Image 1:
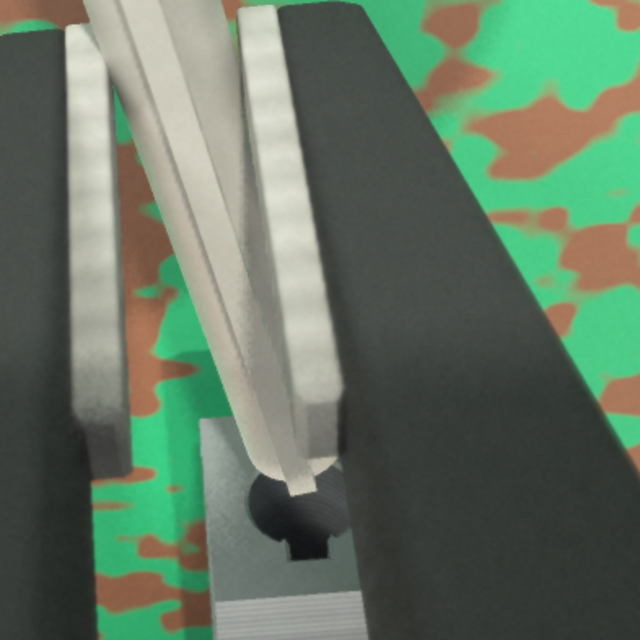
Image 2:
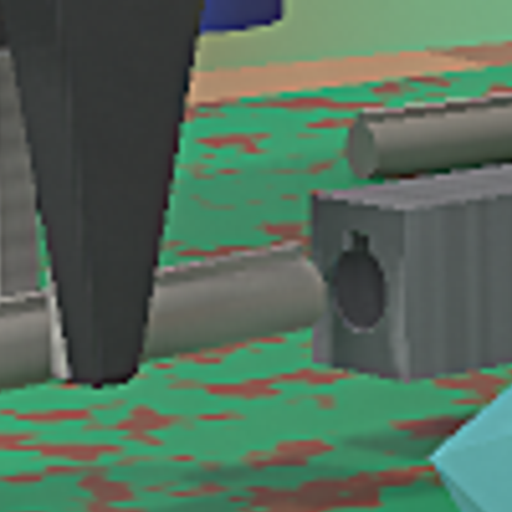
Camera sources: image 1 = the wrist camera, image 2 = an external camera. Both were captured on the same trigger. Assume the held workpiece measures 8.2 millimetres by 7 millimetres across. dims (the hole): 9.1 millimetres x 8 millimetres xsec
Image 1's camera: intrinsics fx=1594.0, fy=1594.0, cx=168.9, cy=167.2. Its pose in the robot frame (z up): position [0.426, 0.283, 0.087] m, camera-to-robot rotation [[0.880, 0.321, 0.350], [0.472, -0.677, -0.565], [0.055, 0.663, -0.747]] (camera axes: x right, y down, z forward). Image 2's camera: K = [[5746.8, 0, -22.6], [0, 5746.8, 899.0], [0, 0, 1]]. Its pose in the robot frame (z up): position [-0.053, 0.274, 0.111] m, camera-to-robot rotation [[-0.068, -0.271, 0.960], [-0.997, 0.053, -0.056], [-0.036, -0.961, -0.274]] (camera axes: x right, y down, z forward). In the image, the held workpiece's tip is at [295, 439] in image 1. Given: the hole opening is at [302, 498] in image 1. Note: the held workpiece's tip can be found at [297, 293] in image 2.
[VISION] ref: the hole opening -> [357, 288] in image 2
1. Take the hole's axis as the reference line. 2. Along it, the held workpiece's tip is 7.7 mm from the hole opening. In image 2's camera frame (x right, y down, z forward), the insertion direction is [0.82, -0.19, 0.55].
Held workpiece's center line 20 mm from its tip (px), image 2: [155, 321]
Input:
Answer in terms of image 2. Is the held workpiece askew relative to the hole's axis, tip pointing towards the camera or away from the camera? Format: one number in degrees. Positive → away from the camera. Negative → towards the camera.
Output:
11
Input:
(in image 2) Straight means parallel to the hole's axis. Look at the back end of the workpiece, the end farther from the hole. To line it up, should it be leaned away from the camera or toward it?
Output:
Away
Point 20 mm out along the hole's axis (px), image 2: [189, 315]
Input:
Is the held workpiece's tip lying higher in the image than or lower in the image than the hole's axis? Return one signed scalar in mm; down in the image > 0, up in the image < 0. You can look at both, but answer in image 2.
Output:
0
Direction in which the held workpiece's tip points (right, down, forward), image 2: [0.69, -0.20, 0.69]
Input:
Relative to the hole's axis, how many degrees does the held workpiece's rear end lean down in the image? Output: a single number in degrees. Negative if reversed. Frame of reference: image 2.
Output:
1
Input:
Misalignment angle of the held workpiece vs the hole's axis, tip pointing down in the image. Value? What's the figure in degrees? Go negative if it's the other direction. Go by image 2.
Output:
-1
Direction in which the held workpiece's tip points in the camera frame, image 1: [0.24, 0.70, 0.67]
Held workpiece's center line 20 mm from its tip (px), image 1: [233, 248]
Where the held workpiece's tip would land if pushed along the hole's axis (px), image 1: [295, 504]
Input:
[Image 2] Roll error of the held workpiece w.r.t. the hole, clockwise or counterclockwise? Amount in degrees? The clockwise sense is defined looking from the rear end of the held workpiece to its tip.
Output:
0 deg
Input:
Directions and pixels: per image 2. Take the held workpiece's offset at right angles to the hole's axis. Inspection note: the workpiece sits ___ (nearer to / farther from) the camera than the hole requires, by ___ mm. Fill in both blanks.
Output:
Nearer to, 1 mm
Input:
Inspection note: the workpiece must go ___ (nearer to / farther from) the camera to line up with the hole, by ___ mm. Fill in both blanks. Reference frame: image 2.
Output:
Farther from, 1 mm
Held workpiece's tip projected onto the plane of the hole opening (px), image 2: [361, 283]
